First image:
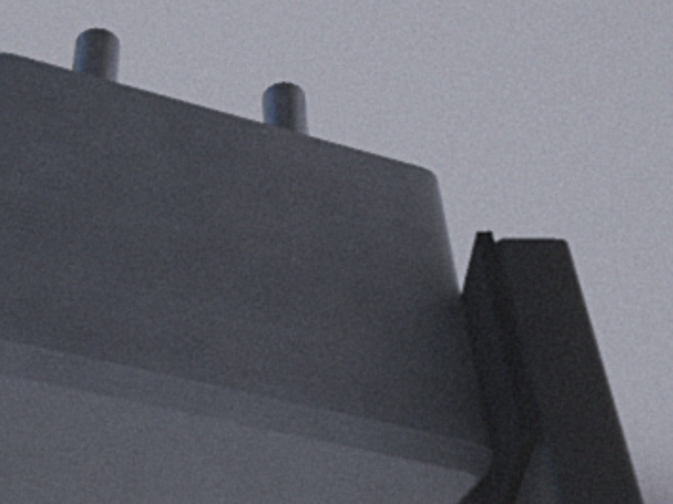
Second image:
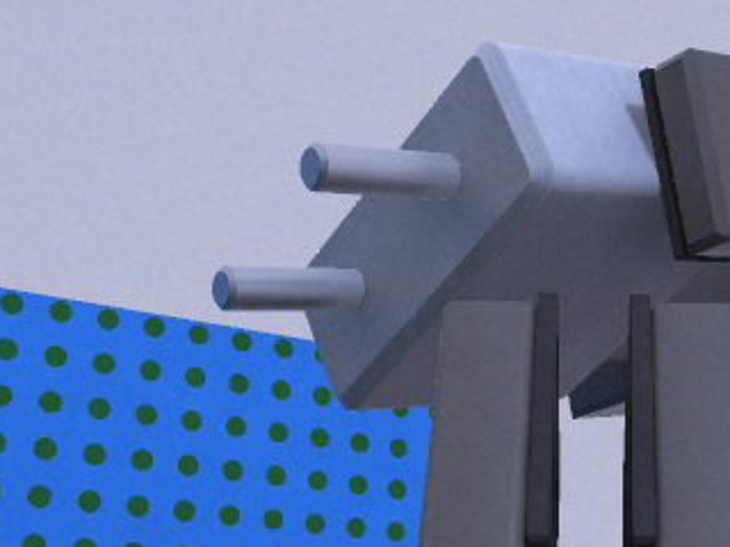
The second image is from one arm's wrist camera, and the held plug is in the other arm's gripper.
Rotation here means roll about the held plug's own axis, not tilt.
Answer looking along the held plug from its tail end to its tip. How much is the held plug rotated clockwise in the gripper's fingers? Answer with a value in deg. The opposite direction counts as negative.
19

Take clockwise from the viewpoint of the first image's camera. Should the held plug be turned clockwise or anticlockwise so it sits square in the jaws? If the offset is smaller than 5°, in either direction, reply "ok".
Anticlockwise

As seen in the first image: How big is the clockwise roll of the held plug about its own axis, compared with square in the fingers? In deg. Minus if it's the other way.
19

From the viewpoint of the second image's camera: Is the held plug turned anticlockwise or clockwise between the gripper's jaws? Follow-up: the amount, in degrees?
19° anticlockwise
